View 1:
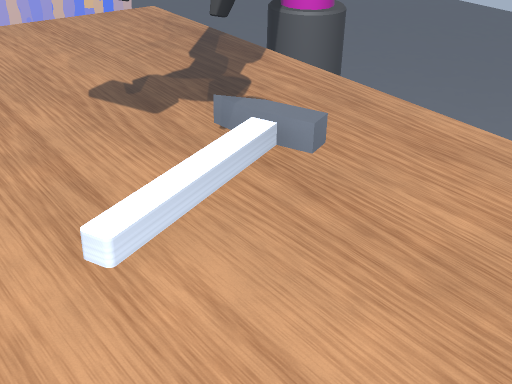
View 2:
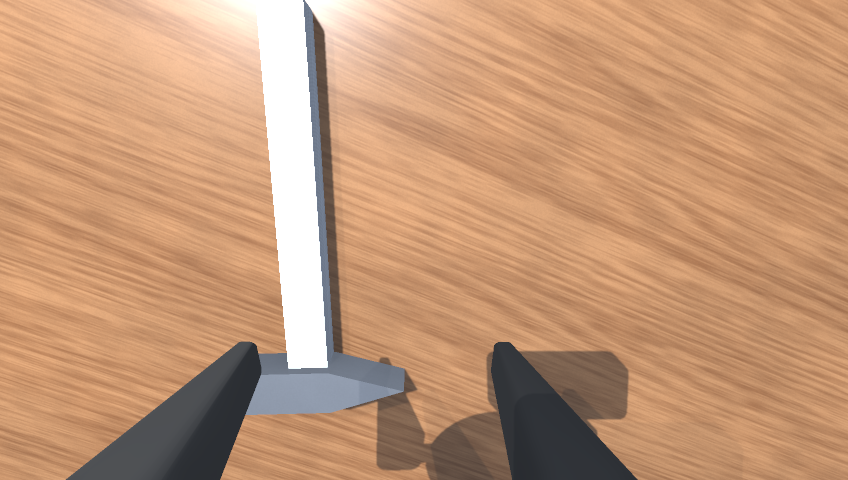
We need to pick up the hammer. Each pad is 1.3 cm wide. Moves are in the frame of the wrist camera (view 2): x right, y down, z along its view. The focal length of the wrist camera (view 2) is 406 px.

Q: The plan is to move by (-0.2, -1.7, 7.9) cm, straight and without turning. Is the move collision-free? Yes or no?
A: No

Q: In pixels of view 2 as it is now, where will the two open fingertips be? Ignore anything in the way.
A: (321, 274) and (460, 275)

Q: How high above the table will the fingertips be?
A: 1.2 cm
